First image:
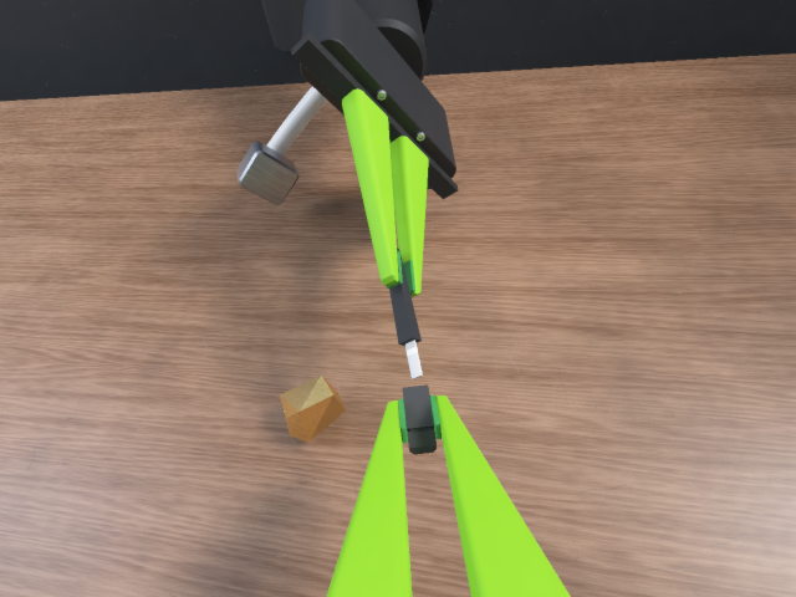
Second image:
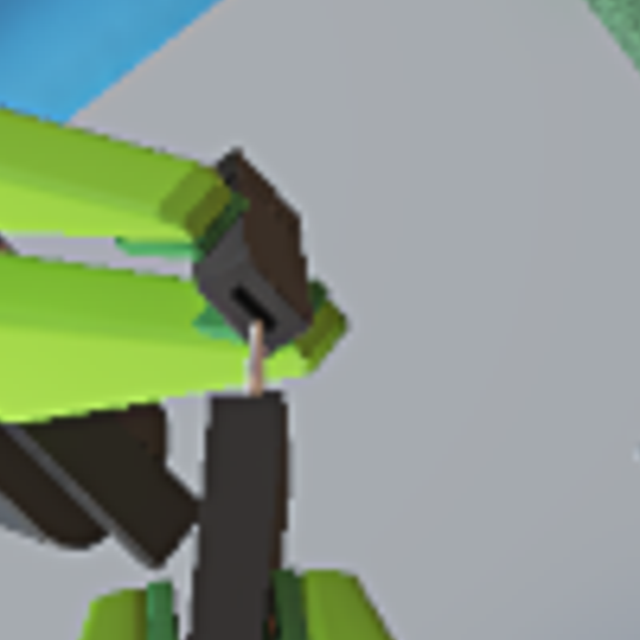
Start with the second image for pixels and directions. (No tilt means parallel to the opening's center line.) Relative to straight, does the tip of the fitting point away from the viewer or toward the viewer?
away
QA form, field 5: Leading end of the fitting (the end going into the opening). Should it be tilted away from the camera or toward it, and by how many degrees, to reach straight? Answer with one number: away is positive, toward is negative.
-2°
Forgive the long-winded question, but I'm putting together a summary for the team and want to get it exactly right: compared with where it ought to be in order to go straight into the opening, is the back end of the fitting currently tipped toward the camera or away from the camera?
Toward
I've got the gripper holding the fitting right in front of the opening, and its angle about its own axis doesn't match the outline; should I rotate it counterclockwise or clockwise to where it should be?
Rotate it 34° counterclockwise.
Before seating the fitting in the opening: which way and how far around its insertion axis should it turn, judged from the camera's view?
counterclockwise 34°
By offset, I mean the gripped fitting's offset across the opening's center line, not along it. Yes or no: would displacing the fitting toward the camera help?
Yes
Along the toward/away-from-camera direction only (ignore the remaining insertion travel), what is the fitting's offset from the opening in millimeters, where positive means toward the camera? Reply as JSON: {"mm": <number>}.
{"mm": -1.4}
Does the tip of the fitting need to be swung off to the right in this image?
No.
